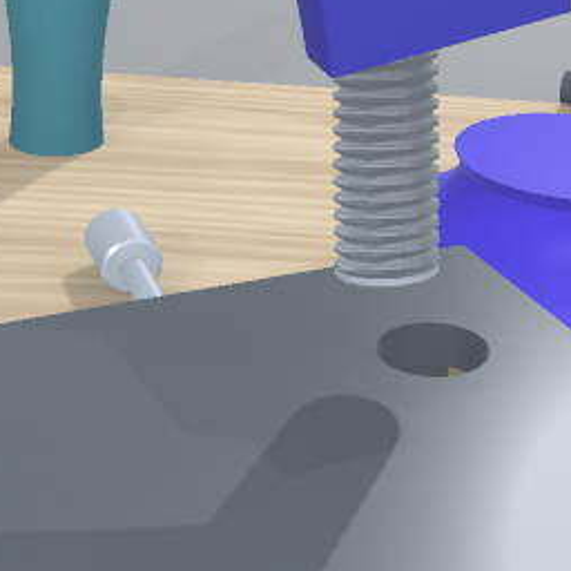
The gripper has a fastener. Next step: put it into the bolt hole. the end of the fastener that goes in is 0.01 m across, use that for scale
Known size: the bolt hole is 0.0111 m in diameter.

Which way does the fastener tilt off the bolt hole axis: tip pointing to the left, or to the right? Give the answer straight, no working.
Right

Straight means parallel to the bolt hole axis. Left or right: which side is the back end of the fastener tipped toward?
Left

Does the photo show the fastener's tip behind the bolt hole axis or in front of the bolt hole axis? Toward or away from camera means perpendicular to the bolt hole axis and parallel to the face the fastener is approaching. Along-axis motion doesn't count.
In front

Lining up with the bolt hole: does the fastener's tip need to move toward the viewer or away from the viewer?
Away

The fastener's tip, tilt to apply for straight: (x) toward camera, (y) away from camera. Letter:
y

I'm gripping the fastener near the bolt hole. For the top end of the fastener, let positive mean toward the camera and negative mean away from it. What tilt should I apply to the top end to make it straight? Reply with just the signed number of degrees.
9
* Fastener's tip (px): [387, 273]
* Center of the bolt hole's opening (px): [433, 348]
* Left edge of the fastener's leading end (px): [335, 274]
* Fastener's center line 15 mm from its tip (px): [386, 117]
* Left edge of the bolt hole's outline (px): [375, 346]
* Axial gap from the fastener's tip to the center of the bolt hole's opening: 9.0 mm
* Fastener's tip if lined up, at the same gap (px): [440, 265]
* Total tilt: 10°
